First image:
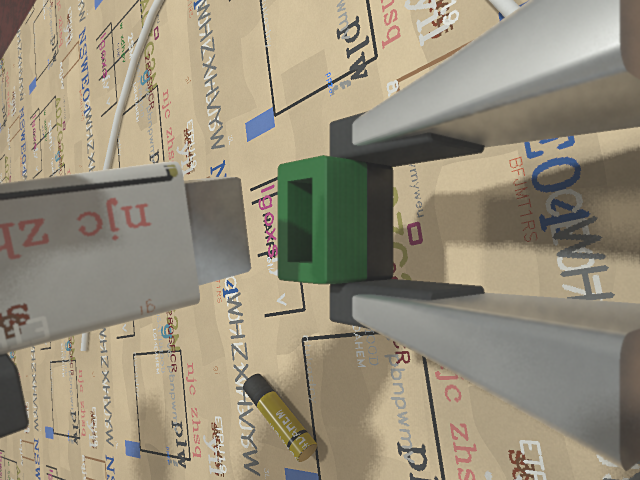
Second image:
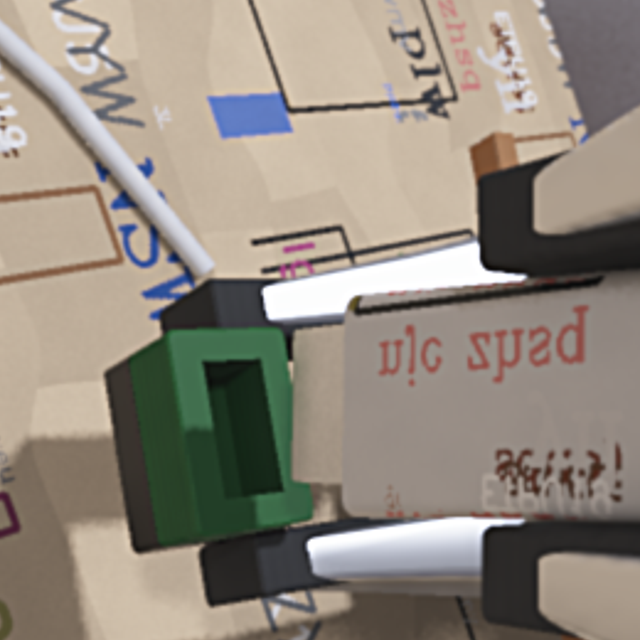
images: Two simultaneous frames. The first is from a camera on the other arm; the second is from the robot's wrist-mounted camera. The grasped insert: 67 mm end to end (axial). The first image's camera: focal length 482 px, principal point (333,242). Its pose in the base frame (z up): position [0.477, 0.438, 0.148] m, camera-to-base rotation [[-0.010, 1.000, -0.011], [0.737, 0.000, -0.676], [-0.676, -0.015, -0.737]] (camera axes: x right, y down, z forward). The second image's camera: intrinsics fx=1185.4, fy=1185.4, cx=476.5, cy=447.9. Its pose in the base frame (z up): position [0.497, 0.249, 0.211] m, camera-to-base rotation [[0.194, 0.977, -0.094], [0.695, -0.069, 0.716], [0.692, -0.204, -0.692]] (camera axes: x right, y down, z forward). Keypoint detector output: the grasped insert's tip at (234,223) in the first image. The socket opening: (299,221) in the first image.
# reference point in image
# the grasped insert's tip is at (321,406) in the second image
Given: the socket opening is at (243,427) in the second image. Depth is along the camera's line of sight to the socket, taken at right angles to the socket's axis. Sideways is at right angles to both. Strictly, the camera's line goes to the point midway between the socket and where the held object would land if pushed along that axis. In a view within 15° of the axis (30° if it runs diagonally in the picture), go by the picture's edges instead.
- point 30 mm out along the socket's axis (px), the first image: (184,216)
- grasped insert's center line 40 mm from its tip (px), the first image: (24,264)
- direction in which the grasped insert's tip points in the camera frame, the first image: [0.73, -0.19, 0.66]
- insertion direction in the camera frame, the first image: [0.74, 0.00, 0.67]
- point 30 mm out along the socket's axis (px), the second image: (353,381)
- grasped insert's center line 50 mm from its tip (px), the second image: (583,399)
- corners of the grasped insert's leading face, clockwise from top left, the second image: (293,334), (349,338), (347,476), (291,477)
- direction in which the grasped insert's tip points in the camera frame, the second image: [-0.65, -0.01, 0.76]
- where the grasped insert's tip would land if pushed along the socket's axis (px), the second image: (254,433)
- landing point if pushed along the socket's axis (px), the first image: (303,225)

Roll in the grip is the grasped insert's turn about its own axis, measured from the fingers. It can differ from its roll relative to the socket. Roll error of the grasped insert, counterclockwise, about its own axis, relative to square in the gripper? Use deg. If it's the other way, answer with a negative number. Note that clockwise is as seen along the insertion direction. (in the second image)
-1

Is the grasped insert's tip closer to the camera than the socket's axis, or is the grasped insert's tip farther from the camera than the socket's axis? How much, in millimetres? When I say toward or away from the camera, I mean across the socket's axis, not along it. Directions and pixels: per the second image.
farther, 1.2 mm

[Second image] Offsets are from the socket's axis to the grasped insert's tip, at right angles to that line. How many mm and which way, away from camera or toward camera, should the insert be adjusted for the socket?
1.2 mm toward the camera.

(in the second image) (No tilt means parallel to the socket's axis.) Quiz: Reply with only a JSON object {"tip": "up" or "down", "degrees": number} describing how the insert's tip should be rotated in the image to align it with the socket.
{"tip": "down", "degrees": 11}

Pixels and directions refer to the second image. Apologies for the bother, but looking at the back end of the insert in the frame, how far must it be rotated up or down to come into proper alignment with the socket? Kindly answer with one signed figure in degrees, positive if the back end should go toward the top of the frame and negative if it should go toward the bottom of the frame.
+11°

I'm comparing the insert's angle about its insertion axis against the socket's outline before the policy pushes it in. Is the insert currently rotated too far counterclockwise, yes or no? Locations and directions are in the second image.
No.

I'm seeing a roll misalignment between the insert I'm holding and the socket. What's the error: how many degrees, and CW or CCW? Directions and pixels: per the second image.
5° CW

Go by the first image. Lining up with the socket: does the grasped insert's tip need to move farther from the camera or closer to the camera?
farther

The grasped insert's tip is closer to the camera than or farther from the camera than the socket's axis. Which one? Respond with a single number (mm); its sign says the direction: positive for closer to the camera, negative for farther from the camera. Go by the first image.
1.6
